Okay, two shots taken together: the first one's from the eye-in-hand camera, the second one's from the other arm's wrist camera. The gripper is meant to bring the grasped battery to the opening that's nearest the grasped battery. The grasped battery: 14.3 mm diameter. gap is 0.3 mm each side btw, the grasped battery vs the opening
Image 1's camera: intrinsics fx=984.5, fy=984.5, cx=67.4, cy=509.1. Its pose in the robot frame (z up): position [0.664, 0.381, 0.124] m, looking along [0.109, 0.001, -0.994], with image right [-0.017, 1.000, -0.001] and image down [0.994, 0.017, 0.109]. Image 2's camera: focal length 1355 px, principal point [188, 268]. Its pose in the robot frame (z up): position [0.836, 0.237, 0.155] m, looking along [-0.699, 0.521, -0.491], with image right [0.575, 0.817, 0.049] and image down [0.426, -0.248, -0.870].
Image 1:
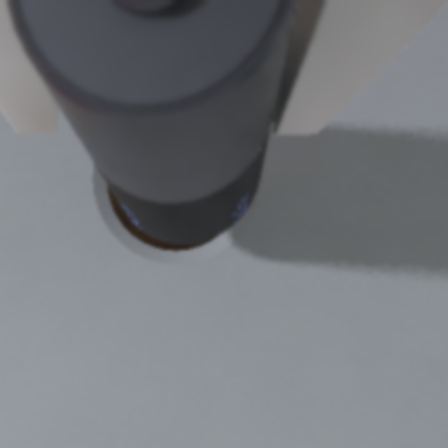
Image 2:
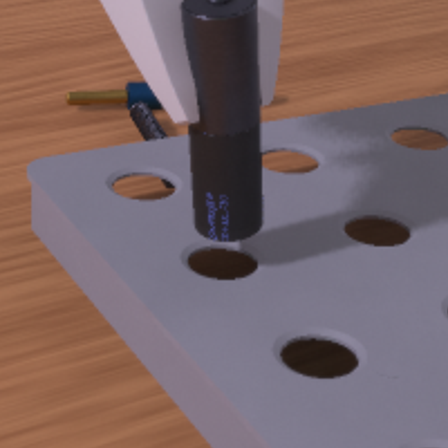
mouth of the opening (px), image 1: [177, 177]
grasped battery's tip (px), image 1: [186, 169]
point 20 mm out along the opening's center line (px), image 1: [202, 125]
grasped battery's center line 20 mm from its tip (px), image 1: [177, 118]
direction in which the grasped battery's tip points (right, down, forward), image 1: [0.15, -0.14, 0.98]
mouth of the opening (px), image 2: [222, 258]
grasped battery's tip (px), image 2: [228, 223]
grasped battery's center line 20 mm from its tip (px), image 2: [225, 140]
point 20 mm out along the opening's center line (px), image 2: [229, 172]
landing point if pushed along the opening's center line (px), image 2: [226, 261]
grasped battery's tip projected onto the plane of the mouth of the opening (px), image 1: [176, 188]

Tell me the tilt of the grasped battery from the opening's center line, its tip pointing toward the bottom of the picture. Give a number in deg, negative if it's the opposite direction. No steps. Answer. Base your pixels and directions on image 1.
-2

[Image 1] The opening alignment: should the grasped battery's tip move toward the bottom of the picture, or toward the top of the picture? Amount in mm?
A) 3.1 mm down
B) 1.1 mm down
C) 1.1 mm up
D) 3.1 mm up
C

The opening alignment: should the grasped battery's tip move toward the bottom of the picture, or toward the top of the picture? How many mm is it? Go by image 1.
1.1 mm up

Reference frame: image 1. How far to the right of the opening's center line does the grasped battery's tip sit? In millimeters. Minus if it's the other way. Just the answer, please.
-0.1

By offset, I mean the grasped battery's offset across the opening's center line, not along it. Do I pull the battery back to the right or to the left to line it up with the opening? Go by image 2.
left

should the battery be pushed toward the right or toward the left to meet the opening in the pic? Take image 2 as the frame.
toward the left
